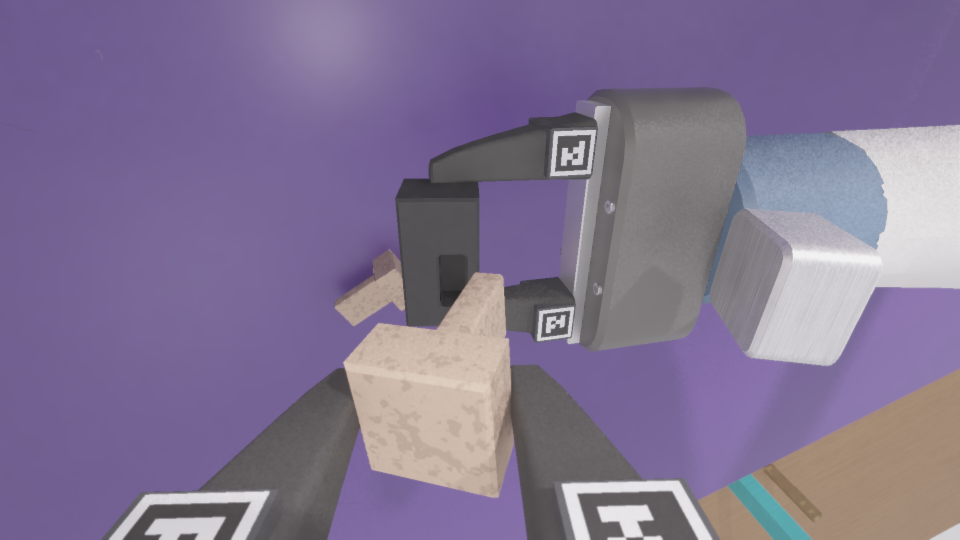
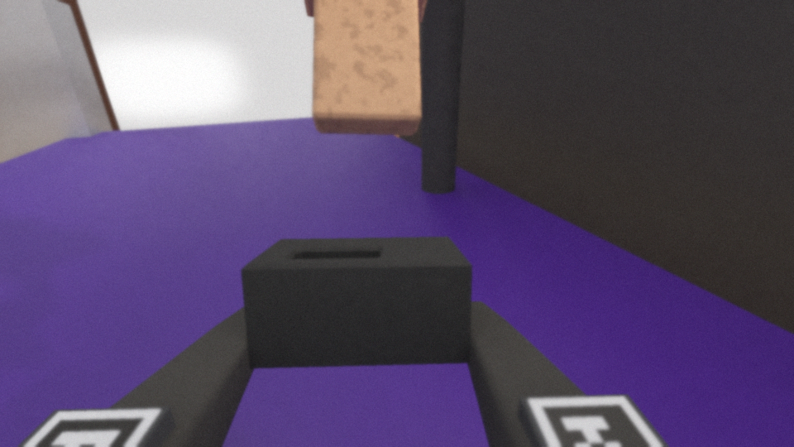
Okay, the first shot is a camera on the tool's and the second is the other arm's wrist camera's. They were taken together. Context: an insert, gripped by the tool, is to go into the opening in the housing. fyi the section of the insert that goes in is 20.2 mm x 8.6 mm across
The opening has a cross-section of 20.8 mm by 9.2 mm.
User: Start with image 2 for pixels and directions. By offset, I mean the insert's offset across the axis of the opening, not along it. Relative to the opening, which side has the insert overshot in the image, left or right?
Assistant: Right
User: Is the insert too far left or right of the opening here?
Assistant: right
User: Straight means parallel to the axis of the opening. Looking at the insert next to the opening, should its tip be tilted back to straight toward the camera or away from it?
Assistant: Its tip should be tilted back away from the camera.
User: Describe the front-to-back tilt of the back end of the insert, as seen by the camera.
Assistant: Leaning away from the camera
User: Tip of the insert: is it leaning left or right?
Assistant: Left.
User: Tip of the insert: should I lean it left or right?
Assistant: Right.
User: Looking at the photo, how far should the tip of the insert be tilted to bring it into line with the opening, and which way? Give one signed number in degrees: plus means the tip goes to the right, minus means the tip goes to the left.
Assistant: 2°
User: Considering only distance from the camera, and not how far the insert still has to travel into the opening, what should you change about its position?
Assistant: Move it farther from the camera
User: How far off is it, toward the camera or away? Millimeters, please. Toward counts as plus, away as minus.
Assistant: +12.5 mm
